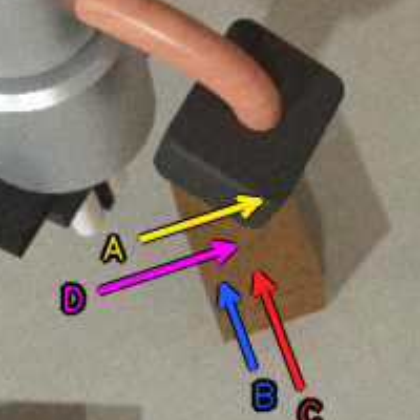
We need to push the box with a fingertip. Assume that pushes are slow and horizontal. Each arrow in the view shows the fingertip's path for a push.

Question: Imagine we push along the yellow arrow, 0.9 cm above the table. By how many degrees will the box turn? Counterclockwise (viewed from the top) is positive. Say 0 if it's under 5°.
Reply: -53
